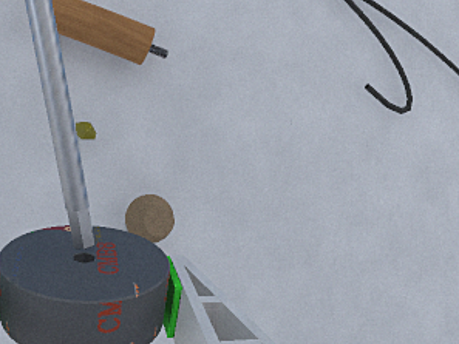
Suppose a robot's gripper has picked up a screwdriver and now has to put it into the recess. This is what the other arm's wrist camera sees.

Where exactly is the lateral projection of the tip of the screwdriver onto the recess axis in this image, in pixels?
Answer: (84, 246)

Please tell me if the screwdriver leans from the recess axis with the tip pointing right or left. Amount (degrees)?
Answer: Right, 11.4°

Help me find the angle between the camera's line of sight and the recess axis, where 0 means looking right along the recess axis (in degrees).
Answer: 64.0°

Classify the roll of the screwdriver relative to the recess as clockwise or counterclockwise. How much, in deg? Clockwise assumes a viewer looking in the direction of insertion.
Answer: Can't tell exactly from this view: probably between 23.0° clockwise and 8.0° counterclockwise. I'd look again from closer, or from another side.

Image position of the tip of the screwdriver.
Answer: (84, 245)

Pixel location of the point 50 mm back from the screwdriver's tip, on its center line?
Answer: (45, 37)

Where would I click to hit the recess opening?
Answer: (84, 257)

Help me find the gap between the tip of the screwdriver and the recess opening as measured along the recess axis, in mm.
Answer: 3.0 mm
